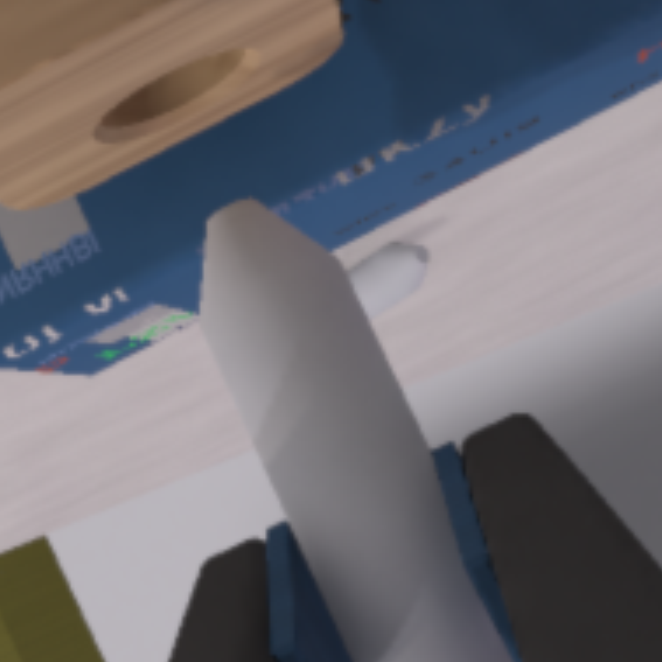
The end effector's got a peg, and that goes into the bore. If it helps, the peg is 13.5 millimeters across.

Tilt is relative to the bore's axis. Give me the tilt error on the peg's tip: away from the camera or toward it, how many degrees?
Away from the camera, 5°
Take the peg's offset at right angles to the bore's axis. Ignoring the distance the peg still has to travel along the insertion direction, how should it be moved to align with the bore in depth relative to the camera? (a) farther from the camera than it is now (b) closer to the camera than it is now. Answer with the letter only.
b
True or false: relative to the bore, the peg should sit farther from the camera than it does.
False
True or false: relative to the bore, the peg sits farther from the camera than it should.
True
